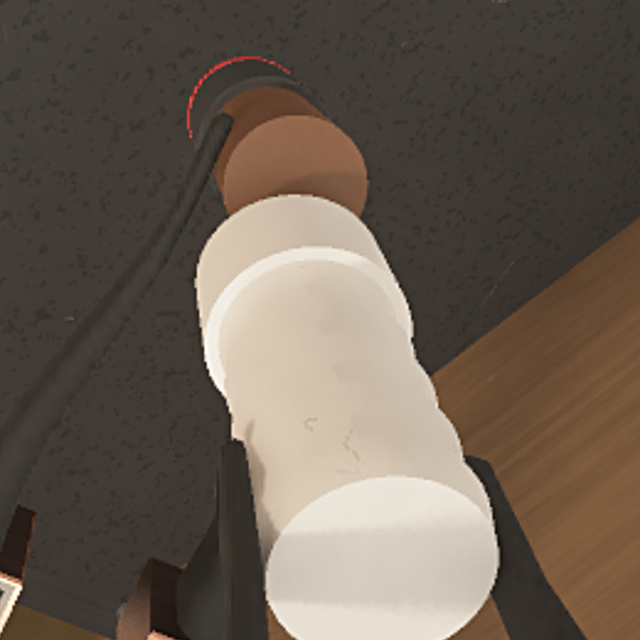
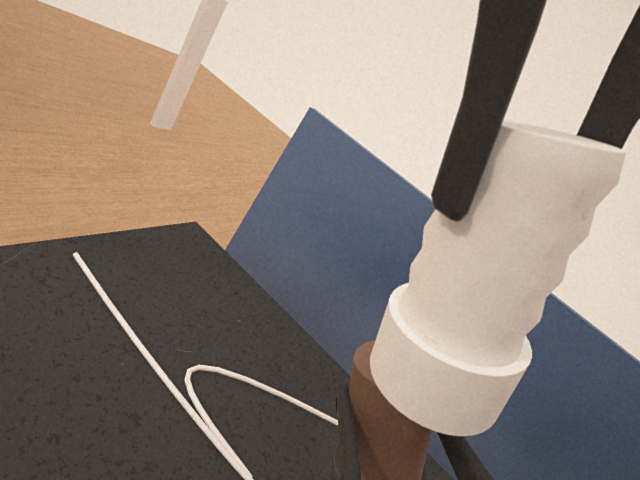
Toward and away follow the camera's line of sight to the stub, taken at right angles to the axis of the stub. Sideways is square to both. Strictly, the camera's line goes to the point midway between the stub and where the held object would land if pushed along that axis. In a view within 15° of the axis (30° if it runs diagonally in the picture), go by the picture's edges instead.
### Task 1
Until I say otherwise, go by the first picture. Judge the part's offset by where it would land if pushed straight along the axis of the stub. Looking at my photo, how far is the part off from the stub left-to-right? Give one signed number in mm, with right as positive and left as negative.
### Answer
-8.2 mm
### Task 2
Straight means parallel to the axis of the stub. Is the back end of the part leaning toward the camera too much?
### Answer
No
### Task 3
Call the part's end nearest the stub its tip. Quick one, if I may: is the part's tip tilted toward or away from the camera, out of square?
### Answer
Toward
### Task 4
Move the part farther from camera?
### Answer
No
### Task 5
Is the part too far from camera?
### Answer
Yes
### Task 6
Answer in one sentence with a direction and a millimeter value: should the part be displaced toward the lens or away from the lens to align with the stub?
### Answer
It should be displaced 10.9 mm toward the lens.
